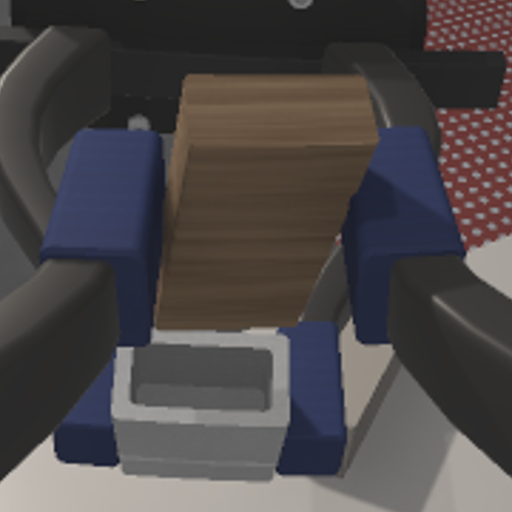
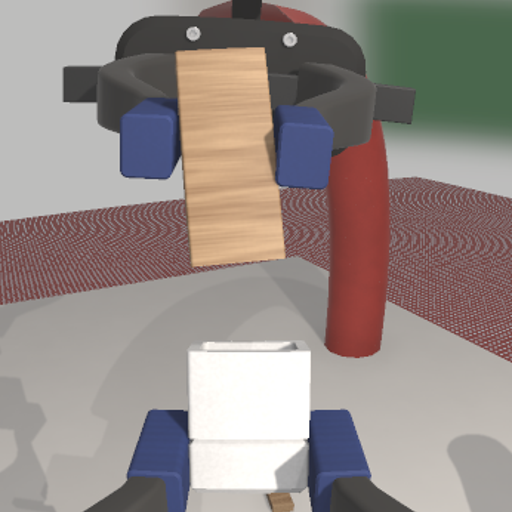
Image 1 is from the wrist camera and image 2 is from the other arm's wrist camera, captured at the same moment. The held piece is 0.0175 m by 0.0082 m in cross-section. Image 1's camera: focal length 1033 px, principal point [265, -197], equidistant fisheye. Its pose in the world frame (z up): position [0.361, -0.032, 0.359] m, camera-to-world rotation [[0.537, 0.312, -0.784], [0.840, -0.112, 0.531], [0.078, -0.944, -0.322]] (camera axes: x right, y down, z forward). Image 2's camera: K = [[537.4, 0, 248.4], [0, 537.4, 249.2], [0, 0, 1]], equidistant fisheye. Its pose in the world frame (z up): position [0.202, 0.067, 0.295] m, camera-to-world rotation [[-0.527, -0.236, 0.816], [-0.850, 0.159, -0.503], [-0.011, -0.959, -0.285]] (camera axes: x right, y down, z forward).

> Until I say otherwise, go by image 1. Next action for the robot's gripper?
Tilt the held piece's back end 5° left, pivoting on its tip. Turn it 7° clockwise, as seen from its back end. Shift the held piece 2.2 mm left and 4.1 mm toward the camera. Then guide it straight in.
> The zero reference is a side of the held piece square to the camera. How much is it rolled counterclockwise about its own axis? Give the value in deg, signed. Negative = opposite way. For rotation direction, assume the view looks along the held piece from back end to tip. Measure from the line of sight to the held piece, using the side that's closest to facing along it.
20
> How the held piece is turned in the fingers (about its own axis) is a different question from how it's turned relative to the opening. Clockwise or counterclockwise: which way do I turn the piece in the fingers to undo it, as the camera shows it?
clockwise
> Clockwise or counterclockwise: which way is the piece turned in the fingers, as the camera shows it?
counterclockwise
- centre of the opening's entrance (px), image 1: [201, 377]
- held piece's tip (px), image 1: [224, 300]
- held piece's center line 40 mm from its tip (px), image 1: [279, 117]
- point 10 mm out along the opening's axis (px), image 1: [203, 349]
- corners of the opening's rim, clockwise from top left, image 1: [133, 341], [273, 348], [272, 412], [128, 404]
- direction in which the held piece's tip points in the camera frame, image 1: [-0.16, 0.79, 0.59]
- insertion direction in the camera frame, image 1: [-0.07, 0.80, 0.59]
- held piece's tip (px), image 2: [236, 262]
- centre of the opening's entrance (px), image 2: [248, 346]
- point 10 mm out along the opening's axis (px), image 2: [248, 295]
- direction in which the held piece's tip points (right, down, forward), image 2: [0.09, 1.00, -0.02]
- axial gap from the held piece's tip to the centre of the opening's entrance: 16.6 mm
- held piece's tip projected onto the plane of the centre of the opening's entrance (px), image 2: [236, 349]
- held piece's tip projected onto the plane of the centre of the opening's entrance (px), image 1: [219, 351]
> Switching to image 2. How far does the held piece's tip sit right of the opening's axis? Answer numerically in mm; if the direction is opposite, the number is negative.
-2.3
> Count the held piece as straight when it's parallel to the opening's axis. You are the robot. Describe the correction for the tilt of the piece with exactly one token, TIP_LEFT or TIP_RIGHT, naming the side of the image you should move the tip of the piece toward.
TIP_LEFT
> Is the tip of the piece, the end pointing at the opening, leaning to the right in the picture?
Yes
